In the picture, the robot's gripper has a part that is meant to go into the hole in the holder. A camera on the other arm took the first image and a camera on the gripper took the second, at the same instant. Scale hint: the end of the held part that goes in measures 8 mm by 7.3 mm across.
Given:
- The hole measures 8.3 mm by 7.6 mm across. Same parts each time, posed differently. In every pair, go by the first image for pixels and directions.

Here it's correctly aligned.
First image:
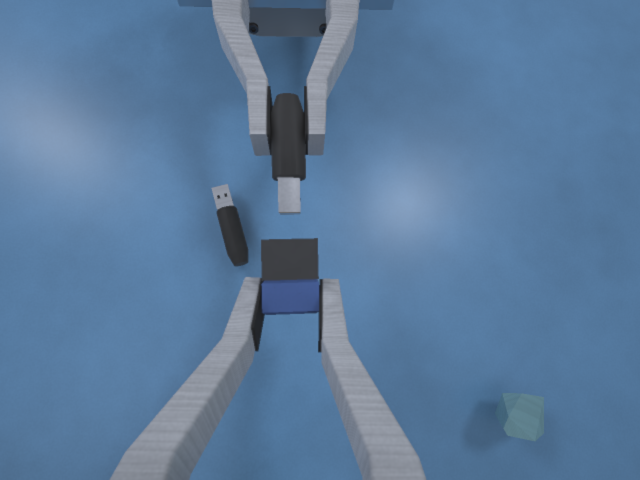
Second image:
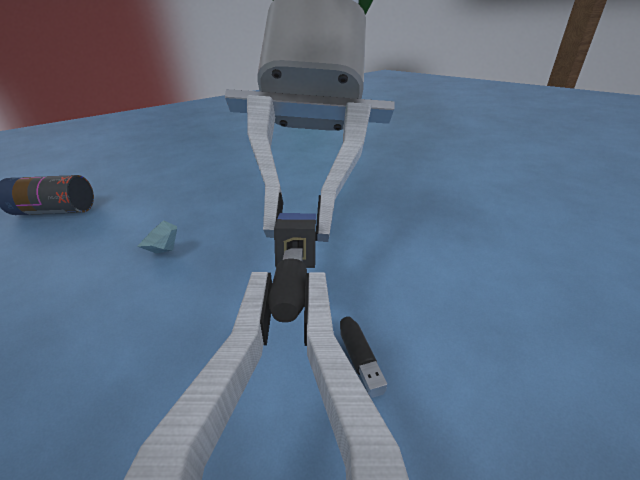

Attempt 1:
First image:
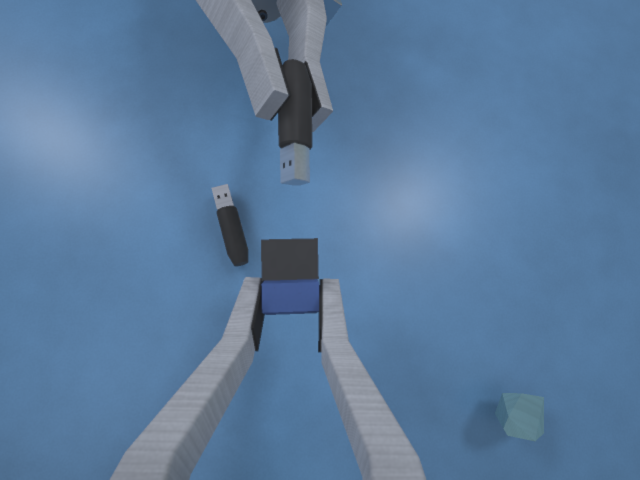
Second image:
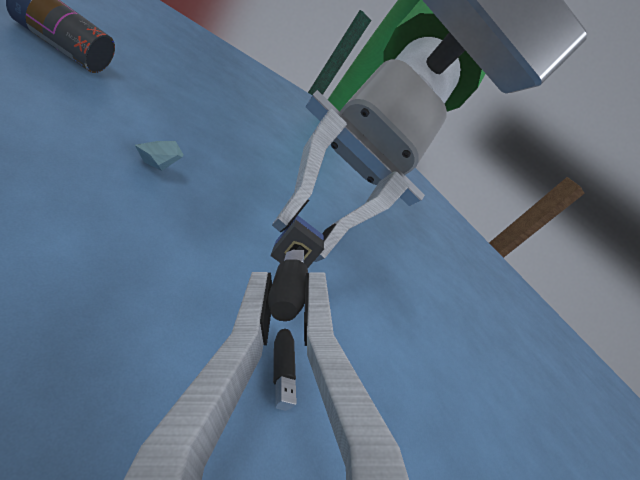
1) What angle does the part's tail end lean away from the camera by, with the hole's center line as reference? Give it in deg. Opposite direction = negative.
+2
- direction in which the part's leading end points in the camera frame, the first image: [0.02, 1.00, -0.05]

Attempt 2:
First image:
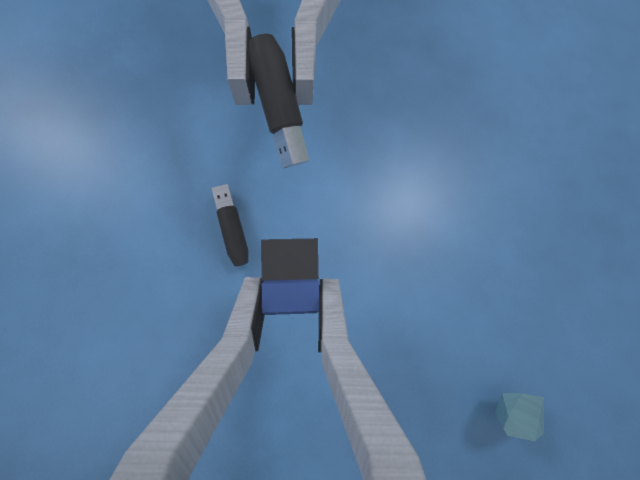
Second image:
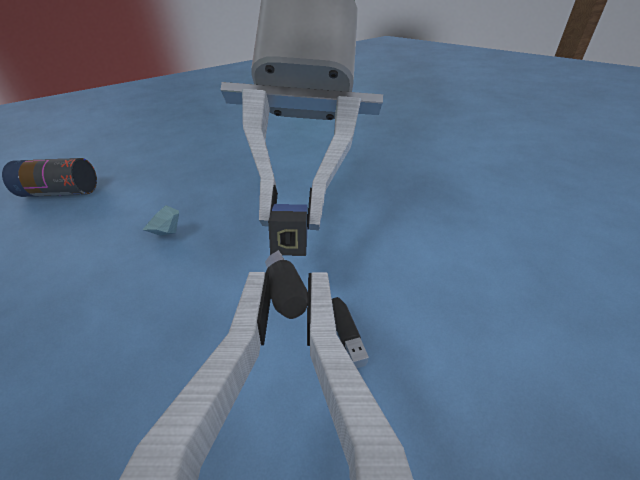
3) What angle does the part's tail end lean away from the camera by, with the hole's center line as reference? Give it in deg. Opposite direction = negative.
-10
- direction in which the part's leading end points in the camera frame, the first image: [0.26, 0.95, 0.18]

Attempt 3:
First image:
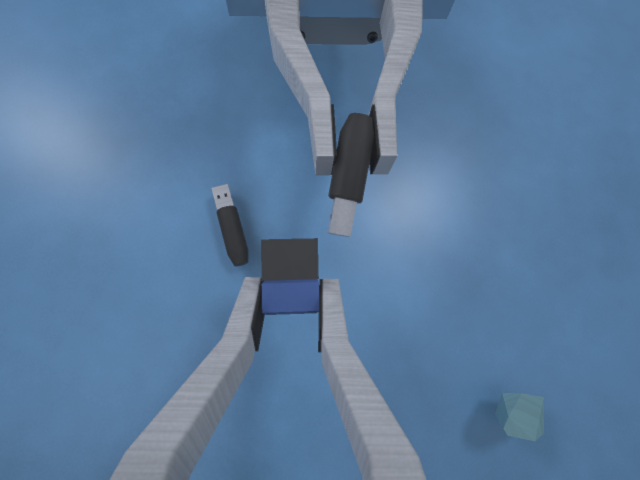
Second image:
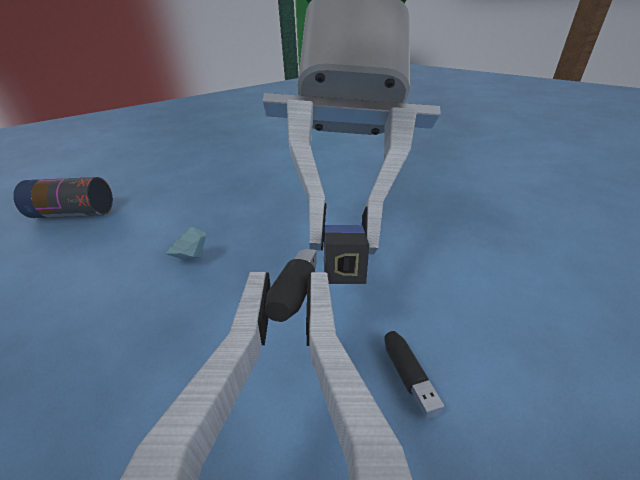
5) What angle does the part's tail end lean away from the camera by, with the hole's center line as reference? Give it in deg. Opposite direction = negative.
-1
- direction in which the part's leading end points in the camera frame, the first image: [-0.18, 0.98, 0.00]

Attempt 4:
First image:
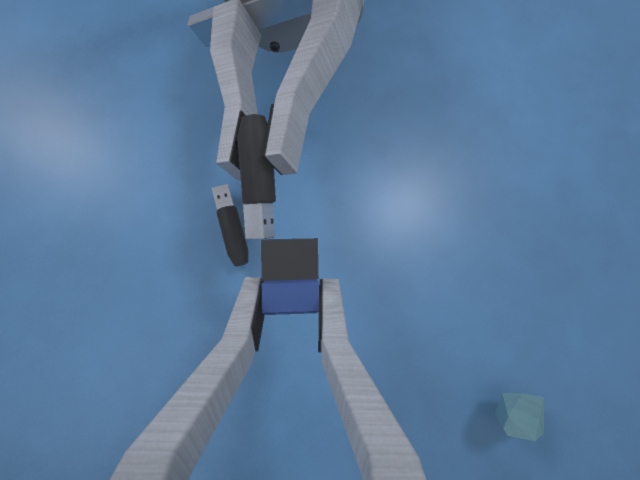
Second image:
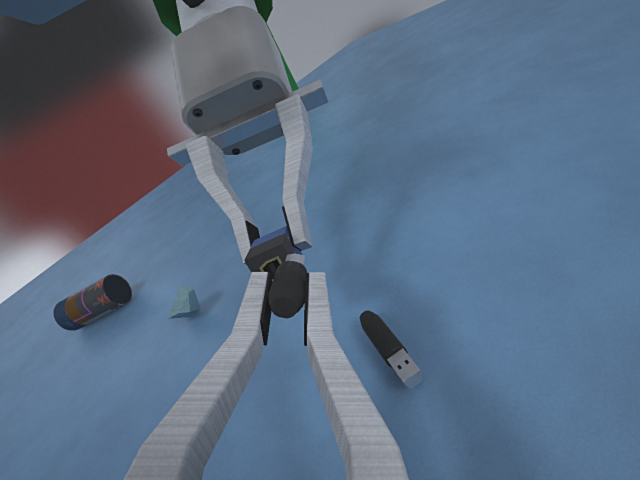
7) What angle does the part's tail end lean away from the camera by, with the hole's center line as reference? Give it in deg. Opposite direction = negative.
-6
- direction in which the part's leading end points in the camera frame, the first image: [0.05, 0.99, 0.09]
